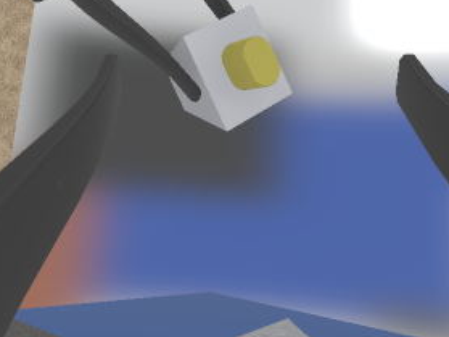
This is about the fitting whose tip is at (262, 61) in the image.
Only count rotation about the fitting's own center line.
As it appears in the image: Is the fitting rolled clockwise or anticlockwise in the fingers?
clockwise
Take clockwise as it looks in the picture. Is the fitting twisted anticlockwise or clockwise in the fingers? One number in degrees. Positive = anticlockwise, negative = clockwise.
-8
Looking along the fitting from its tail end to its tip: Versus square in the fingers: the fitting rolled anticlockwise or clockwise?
anticlockwise
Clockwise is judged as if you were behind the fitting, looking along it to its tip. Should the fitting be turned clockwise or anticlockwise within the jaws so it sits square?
clockwise
